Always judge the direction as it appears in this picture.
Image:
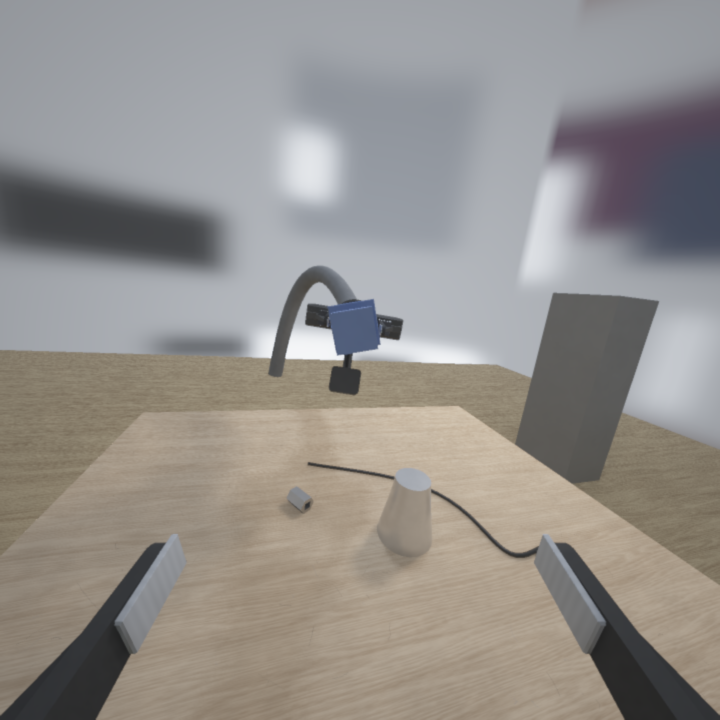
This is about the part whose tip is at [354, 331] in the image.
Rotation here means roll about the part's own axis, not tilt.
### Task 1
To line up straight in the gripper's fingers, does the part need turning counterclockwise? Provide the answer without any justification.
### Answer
No
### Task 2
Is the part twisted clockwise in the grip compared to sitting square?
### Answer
No
